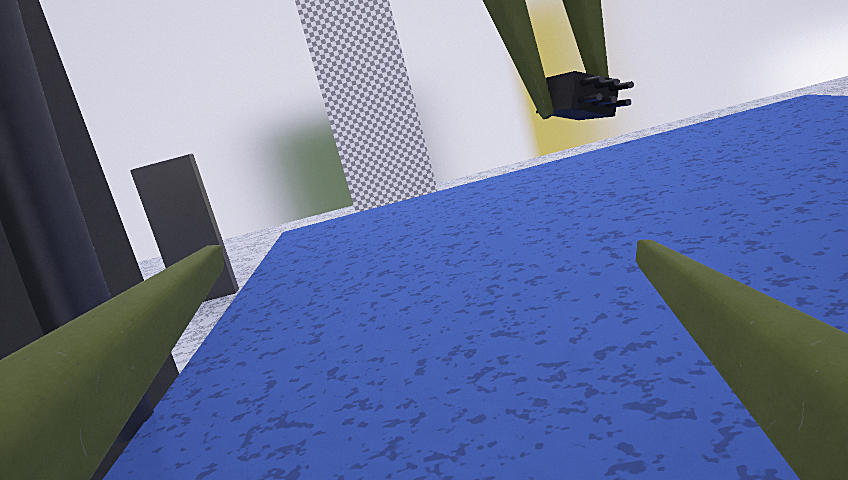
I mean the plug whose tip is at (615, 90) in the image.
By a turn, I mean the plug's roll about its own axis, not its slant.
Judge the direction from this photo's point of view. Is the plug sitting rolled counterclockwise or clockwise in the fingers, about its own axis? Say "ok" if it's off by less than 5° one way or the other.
clockwise
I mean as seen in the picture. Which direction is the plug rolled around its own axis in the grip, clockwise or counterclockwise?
clockwise
